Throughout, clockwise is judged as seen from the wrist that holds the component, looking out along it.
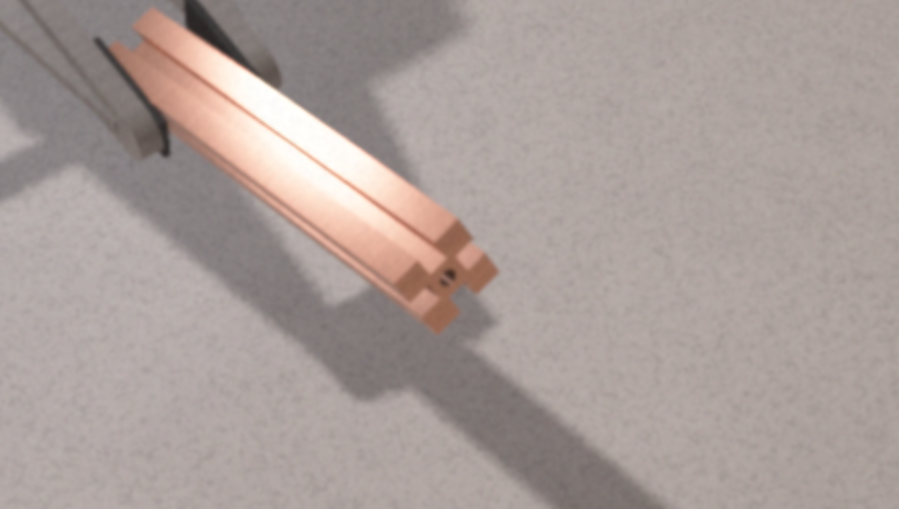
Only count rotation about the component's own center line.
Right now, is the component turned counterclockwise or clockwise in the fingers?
Clockwise
